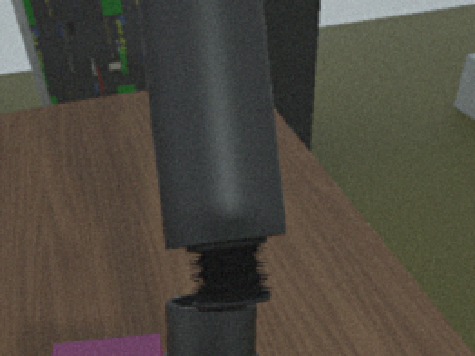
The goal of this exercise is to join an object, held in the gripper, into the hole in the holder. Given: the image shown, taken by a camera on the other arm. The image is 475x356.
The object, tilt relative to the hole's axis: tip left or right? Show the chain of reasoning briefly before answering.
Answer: Tip at (232, 303)
30 mm back along its center line: (213, 132)
If it were straight, that would be at (234, 128)
The difference has a component of 20.6 px left
At about 5.72 px/mm, that's 20.6 / 5.72 = 3.6 mm
Its back end leans asin(3.6 / 30) = 7° that way, so its tip points right
=> Right
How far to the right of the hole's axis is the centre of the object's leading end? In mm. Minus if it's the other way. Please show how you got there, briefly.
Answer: Tip at (232, 303), hole at (211, 300)
Gap along the axis ≈ 1.3 mm
Pushed straight in, it lands at (232, 309)
Its miss has a component of 21.2 px right
Scale that way ≈ 4.91 px/mm
Offset = 21.2 / 4.91 = 4.3 mm
=> 4.3
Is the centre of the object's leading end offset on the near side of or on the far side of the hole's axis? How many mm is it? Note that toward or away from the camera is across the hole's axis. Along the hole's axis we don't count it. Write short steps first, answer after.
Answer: Tip at (232, 303), hole at (211, 300)
Gap along the axis ≈ 1.3 mm
Pushed straight in, it lands at (232, 309)
Its miss has a component of 8.9 px to the near side
Scale that way ≈ 0.95 px/mm
Offset = 8.9 / 0.95 = 9.4 mm
=> Near side, 9.4 mm
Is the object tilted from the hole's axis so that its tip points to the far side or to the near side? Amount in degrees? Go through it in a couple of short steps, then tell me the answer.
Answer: If it were straight, the object would be seen about 79° from end-on
It's seen about 85° from end-on
Its back end leans 85 - 79 = 6° to the far side, so its tip points to the near side
=> Near side, 6°
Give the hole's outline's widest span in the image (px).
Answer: 80 px
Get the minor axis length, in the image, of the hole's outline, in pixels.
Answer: 15 px
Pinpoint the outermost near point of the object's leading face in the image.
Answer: (232, 307)
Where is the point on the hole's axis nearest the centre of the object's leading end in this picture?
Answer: (211, 294)
